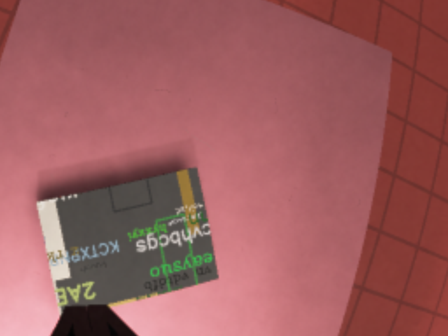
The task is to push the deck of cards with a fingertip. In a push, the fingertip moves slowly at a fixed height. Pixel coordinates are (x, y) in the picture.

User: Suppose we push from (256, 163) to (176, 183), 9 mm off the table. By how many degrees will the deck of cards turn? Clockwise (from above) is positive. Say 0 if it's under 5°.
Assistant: -8
